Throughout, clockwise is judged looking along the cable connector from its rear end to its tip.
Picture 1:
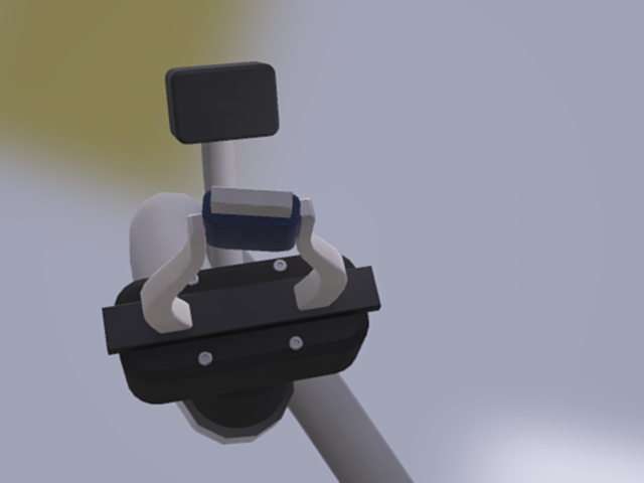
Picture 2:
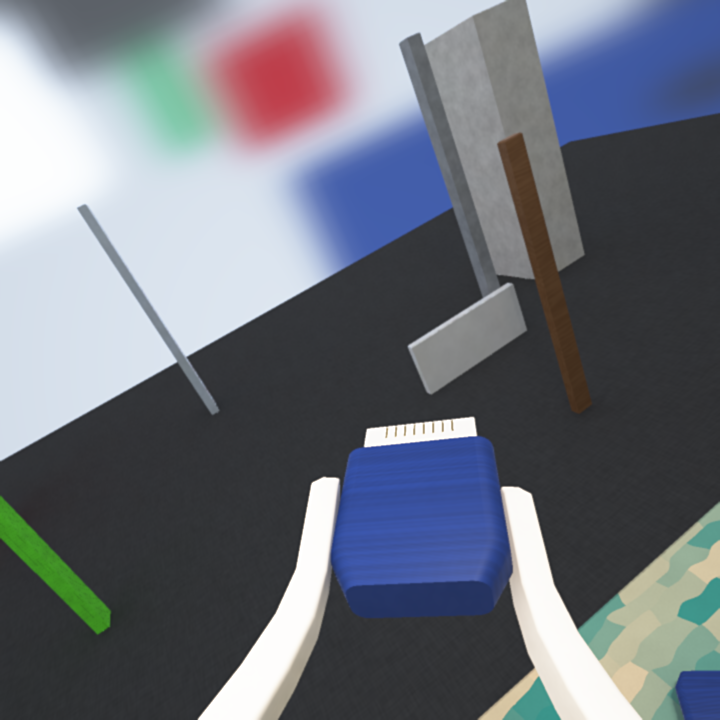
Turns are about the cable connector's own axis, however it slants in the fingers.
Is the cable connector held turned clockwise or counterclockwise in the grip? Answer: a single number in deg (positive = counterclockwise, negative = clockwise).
13.3
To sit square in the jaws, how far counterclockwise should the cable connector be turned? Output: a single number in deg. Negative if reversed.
-13.3
